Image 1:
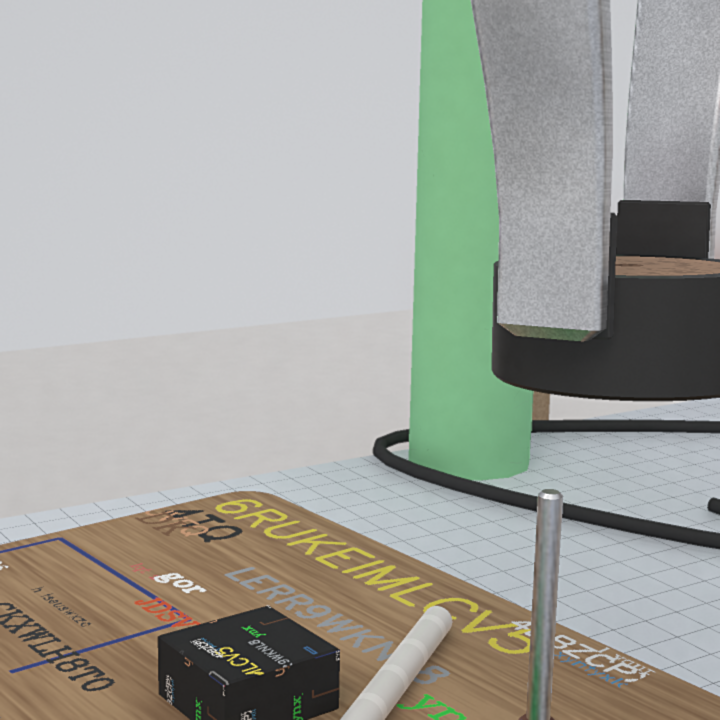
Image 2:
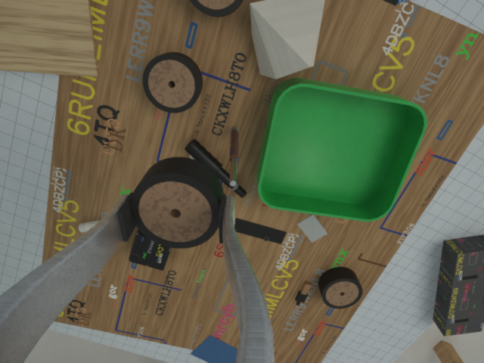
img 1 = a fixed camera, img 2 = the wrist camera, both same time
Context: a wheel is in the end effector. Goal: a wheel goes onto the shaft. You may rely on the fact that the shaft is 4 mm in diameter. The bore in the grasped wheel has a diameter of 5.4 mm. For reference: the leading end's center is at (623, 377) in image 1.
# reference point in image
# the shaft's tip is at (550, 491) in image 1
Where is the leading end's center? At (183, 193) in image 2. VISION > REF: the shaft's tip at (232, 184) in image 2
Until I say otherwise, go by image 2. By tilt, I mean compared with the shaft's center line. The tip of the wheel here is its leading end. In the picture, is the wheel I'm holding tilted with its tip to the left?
No
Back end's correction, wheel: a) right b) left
a
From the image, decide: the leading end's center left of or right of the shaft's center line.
Left
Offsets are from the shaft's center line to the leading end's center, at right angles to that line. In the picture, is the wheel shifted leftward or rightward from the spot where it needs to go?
It's shifted leftward.
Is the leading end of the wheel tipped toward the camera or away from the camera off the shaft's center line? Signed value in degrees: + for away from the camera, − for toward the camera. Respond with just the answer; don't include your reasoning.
-3
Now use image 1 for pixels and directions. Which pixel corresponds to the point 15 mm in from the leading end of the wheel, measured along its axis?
(626, 291)
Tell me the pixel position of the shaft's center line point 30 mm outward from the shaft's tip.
(561, 306)
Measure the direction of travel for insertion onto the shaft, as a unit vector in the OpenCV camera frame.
[-0.02, 0.97, 0.23]
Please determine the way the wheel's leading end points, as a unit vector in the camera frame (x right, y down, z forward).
[0.00, 0.99, 0.16]
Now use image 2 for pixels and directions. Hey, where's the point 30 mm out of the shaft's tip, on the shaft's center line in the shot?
(232, 209)
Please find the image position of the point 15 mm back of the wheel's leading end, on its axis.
(177, 208)
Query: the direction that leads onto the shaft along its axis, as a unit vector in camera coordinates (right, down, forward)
[-0.03, -0.44, 0.90]
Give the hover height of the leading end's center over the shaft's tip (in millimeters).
13 mm
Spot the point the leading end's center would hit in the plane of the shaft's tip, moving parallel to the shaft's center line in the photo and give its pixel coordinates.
(186, 183)
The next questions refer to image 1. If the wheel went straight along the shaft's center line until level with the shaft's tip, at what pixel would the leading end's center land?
(618, 450)
